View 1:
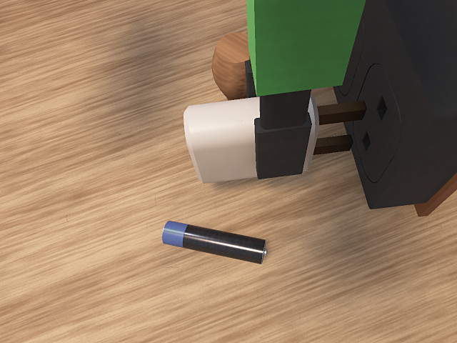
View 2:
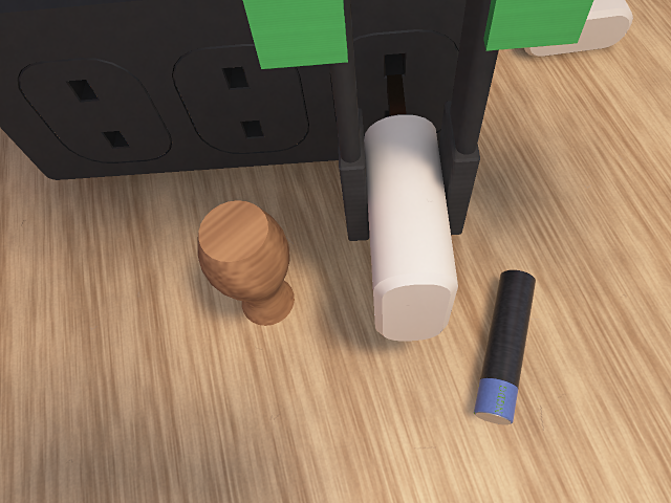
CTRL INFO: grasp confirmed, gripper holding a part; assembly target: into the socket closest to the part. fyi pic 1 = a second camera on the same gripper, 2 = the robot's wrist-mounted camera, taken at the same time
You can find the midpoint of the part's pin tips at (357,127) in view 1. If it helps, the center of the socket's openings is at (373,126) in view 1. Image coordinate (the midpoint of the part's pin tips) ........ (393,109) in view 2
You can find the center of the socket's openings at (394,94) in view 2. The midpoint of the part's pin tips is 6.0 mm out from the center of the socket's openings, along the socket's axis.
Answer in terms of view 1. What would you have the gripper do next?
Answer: It's lined up and straight, so push it straight in.

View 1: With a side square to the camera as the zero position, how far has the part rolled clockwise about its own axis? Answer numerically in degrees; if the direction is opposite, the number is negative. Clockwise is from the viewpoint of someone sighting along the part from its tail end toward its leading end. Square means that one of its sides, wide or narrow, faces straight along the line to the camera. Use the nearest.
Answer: -32.2

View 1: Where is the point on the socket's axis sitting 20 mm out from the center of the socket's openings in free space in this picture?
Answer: (321,133)

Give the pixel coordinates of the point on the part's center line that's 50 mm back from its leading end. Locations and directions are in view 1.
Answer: (229,143)

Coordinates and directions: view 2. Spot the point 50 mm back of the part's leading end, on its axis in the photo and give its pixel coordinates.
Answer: (408,261)

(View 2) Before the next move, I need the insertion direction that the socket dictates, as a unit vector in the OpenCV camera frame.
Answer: [-0.02, -0.88, 0.47]

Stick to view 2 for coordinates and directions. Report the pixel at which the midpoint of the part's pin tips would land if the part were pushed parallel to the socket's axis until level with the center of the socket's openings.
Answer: (392,94)

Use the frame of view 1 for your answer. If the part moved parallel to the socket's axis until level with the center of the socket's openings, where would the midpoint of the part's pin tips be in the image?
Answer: (372,125)
